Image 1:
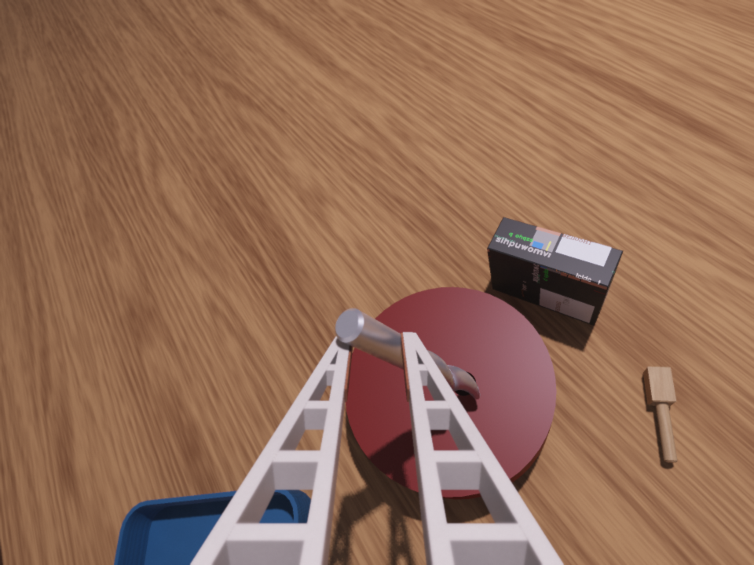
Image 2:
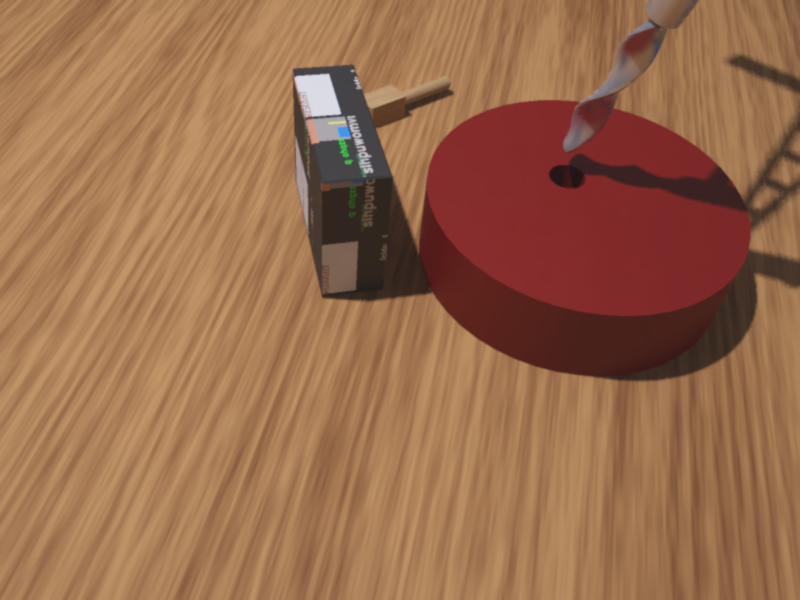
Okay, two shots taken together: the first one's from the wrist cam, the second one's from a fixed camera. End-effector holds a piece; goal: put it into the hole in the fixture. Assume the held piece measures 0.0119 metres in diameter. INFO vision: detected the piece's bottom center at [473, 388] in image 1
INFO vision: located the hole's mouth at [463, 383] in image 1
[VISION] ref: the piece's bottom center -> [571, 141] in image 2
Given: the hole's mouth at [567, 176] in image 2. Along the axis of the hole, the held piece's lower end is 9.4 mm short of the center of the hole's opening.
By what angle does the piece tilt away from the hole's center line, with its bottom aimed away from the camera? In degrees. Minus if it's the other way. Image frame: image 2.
8
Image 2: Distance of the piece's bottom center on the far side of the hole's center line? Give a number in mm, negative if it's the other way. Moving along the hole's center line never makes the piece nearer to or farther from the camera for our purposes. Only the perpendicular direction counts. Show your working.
Image 2: bottom at [571, 141], hole at [567, 176]
Image 1: bottom at [473, 388], hole at [463, 383]
Let g be the gap along the axis, d the offset away from image 2's camera, and s the offset to the right in image 2
s ≈ -2.0 mm
In image 2 it looks 12.1 mm out along the axis: 0.79 g + 0.61 d = 12.1
In image 1 it looks -4.3 mm out along the axis: 0.27 g - 0.95 d - 0.17 s = -4.3
Solving: g = 9.5 mm, d = 7.6 mm
=> 7.6
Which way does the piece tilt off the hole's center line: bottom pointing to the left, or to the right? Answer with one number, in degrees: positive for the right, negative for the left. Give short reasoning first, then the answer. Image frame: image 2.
Bottom at [571, 141]
50 mm back along its center line: [646, 37]
If it were straight, that would be at [608, 11]
The difference has a component of 44.0 px to the right
At about 3.31 px/mm, that's 44.0 / 3.31 = 13.3 mm
Its upper end leans asin(13.3 / 50) = 15° that way, so its bottom points to the left
=> -15
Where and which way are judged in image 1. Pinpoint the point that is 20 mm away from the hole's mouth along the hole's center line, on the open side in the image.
[458, 372]
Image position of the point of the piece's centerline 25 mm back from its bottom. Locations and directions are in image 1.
[451, 378]
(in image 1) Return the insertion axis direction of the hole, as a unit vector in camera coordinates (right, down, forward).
[0.28, 0.45, 0.85]
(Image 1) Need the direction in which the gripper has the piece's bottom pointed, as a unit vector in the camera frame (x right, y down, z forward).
[0.55, 0.38, 0.74]
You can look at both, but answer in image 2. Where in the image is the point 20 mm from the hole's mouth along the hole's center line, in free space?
[580, 130]
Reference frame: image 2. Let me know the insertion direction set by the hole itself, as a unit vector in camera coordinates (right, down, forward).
[-0.07, 0.67, 0.74]
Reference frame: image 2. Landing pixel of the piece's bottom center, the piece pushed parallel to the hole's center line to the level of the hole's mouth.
[565, 162]
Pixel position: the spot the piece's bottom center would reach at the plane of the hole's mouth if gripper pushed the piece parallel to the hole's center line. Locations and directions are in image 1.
[474, 393]
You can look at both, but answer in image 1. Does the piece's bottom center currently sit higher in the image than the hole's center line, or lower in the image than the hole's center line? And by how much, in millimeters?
5.7 mm lower
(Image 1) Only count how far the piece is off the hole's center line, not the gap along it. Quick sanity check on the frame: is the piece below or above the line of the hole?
Below
